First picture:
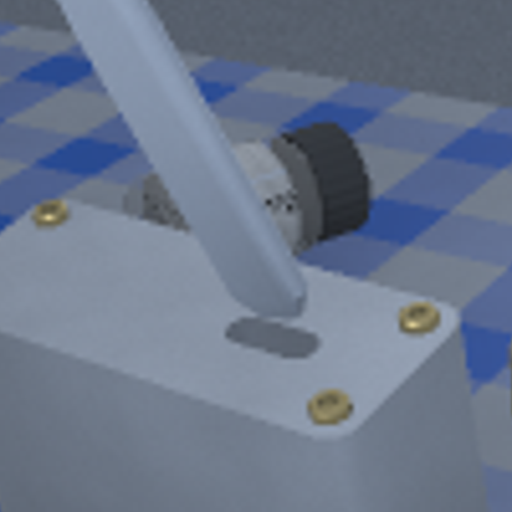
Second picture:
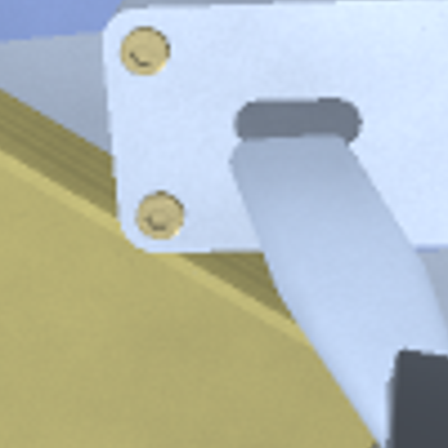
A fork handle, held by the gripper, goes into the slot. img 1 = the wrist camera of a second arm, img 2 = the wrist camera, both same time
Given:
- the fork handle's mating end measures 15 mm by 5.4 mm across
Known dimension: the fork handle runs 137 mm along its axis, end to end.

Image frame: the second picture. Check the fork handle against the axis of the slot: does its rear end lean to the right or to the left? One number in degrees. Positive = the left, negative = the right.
-12
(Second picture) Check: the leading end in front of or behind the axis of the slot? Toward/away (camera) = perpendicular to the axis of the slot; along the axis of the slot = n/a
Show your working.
The second picture: leading end at (286, 150), slot at (297, 123)
The first picture: leading end at (281, 311), slot at (272, 337)
Let g be the gap along the axis, d the offset away from the second picture's camera, and s the offset to the right in the second picture
s ≈ -0.4 mm
In the second picture it looks 3.5 mm out along the axis: 0.4 g + 0.92 d = 3.5
In the first picture it looks 3.4 mm out along the axis: 0.82 g + 0.24 d + 0.52 s = 3.4
Solving: g = 3.8 mm, d = 2.2 mm
Final answer: behind
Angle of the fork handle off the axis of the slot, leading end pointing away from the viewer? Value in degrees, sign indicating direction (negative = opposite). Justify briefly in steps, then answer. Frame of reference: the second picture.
Leading end at (286, 150)
50 mm back along its center line: (353, 282)
If it were straight, that would be at (223, 348)
The difference has a component of 91.6 px toward the viewer
At about 9.07 px/mm, that's 91.6 / 9.07 = 10.1 mm
Its rear end leans asin(10.1 / 50) = 12° that way, so its leading end points away from the viewer
Final answer: +12
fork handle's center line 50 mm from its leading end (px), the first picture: (113, 22)
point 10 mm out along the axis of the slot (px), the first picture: (260, 282)
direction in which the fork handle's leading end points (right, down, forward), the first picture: [0.44, 0.74, 0.50]
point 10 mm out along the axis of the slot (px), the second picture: (287, 155)
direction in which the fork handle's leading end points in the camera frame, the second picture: [-0.20, -0.08, 0.98]
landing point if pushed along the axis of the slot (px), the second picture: (290, 138)
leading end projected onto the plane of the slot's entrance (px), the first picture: (286, 332)
